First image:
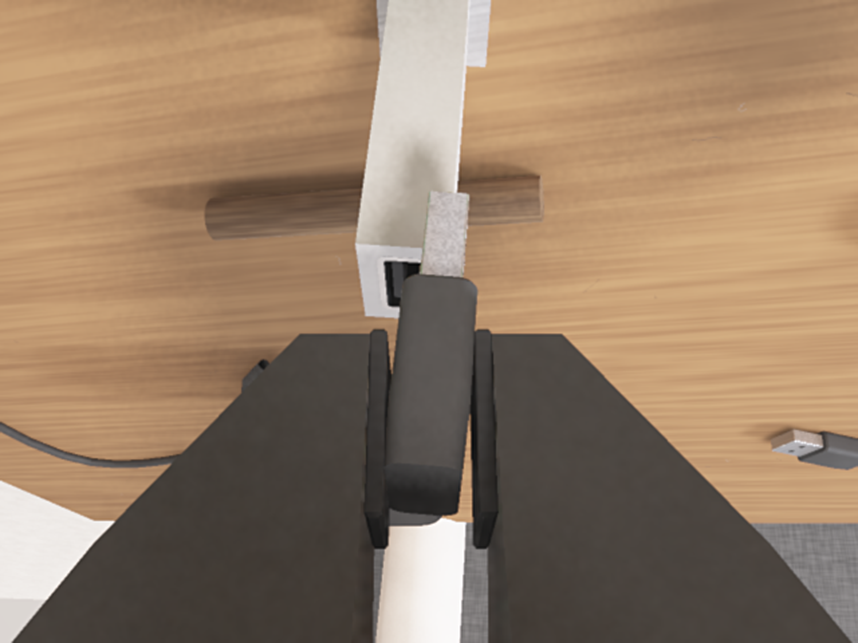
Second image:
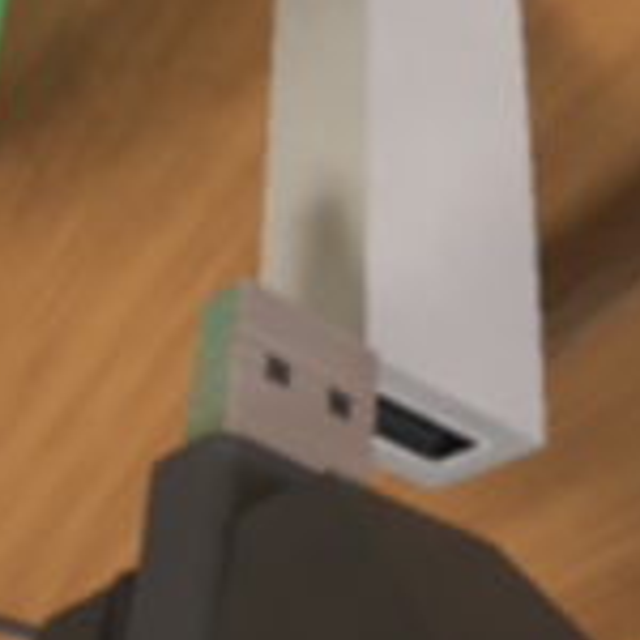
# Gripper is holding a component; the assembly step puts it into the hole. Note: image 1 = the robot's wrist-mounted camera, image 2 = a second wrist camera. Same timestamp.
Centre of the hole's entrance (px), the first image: [404, 285]
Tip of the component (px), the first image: [447, 223]
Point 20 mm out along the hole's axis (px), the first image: [389, 426]
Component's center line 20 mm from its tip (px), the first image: [433, 377]
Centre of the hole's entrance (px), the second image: [402, 426]
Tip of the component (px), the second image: [292, 324]
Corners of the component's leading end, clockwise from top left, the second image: [200, 298], [245, 272], [381, 350], [334, 372]
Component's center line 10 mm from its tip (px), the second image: [279, 459]
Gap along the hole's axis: 0.5 mm
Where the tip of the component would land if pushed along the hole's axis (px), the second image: [292, 318]
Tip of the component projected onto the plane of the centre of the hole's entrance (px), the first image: [448, 220]
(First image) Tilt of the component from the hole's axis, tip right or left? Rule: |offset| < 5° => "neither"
neither
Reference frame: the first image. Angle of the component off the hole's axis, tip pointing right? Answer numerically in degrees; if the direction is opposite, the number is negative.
1
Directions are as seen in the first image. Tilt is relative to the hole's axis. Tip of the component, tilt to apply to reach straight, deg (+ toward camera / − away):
3°
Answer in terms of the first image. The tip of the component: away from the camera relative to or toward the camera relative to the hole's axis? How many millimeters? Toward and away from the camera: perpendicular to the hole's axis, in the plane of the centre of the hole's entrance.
16.3 mm toward
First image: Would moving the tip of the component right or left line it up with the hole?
Left
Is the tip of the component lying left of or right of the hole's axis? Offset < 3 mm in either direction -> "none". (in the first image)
Right
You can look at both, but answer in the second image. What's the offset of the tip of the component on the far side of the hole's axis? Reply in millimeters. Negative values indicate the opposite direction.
-15.1
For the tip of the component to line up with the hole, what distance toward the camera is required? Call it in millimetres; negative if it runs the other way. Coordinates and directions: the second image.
-15.1
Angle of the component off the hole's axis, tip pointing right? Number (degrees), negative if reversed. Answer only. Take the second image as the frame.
3
